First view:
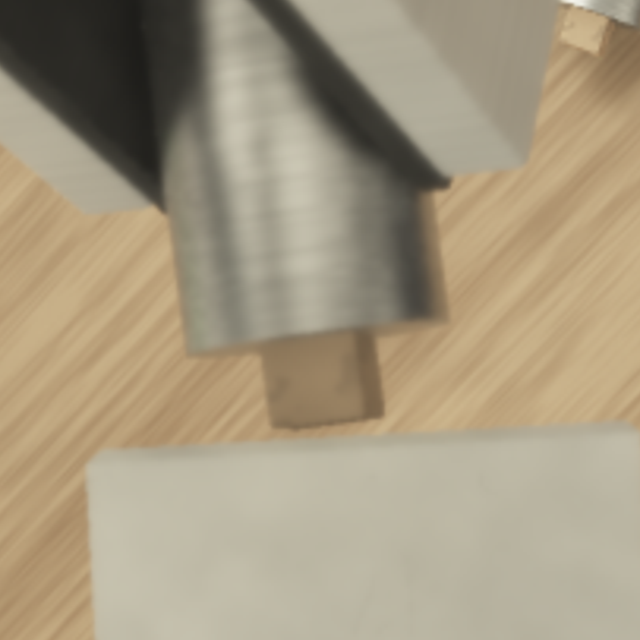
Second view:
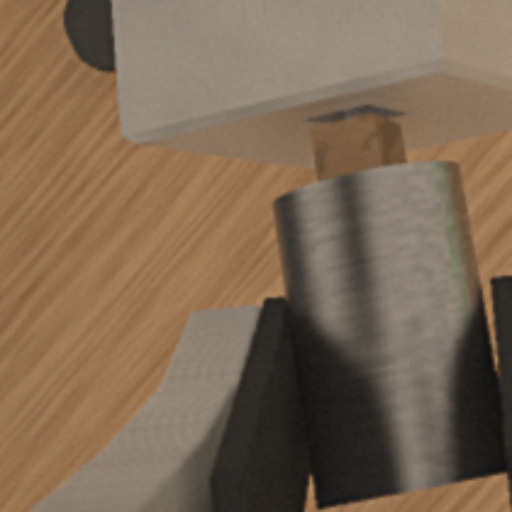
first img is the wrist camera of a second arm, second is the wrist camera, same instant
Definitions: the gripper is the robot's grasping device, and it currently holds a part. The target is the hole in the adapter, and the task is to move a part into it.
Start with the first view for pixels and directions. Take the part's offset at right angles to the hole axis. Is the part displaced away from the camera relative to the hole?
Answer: No
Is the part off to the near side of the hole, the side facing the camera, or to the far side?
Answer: near
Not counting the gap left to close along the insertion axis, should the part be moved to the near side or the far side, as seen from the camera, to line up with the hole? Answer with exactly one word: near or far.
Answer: far
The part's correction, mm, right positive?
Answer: 1 mm
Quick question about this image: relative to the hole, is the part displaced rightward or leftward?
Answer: It's displaced leftward.
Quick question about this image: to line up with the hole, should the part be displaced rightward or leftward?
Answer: It should be displaced rightward.
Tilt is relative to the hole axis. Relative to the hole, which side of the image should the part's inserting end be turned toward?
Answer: Left
